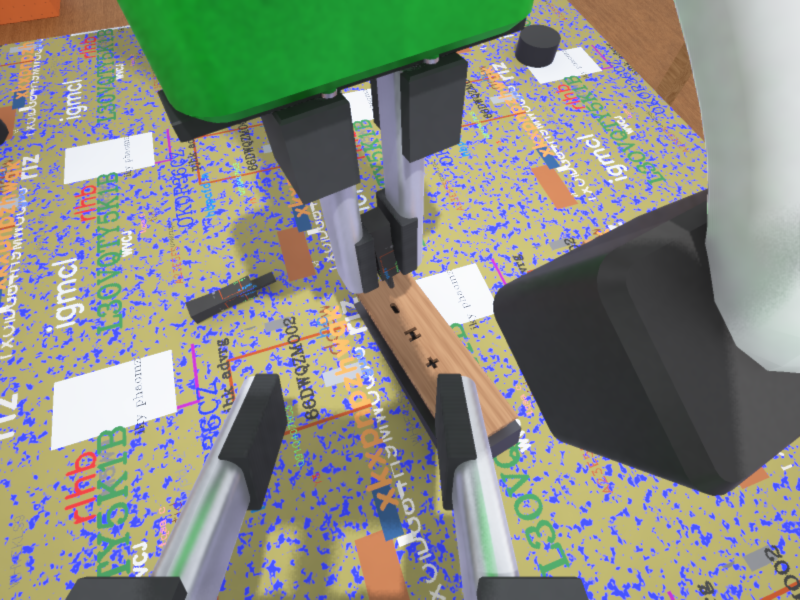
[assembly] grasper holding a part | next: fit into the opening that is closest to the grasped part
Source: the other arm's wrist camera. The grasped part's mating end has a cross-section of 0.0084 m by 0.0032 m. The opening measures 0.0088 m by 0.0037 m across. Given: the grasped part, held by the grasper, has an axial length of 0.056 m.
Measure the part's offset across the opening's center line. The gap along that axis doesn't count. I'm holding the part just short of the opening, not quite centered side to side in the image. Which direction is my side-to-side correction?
Rightward.
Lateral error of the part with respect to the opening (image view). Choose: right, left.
Left
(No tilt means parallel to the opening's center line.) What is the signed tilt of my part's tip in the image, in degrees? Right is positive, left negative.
4°
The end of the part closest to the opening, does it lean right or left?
It leans right.
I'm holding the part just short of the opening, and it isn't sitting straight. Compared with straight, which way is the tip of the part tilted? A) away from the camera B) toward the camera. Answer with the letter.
A
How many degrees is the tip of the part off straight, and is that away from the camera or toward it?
8°, away from the camera
